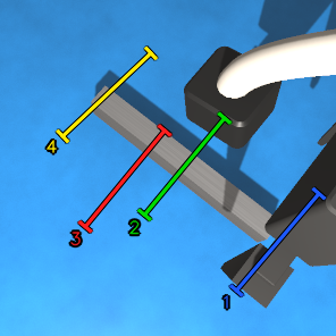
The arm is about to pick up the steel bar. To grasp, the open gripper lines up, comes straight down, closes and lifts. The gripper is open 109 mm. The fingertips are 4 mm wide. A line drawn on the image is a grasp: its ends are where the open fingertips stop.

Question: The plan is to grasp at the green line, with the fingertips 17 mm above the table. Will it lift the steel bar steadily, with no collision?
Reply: Yes
